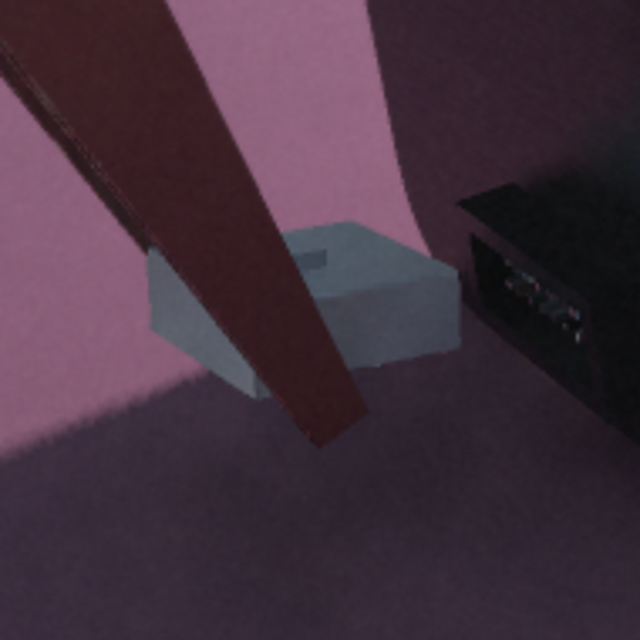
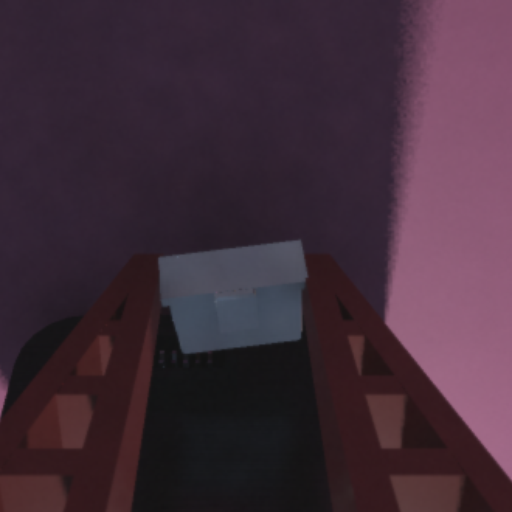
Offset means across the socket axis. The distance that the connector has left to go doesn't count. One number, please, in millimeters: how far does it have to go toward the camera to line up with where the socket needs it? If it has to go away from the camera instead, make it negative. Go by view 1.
+11 mm

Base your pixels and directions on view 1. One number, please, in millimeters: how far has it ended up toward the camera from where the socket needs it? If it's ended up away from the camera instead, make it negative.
-11 mm

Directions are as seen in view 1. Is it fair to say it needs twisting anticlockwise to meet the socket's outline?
No

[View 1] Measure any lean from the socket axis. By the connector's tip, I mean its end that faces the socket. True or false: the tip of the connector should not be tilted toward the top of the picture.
False

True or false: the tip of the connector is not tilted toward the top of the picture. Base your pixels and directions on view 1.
True

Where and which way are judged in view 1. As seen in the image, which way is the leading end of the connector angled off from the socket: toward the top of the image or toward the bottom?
bottom

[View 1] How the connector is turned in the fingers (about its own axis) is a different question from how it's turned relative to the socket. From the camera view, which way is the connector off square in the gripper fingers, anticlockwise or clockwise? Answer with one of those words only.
anticlockwise

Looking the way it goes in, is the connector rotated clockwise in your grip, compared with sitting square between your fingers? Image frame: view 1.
No

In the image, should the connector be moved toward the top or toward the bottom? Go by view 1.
Bottom

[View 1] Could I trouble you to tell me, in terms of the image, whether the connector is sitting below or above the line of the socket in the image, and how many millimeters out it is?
Above, 5 mm

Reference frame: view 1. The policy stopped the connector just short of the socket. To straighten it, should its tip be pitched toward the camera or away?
Its tip should be pitched toward the camera.

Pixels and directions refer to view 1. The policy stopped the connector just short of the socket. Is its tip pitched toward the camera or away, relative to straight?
Its tip is pitched away from the camera.
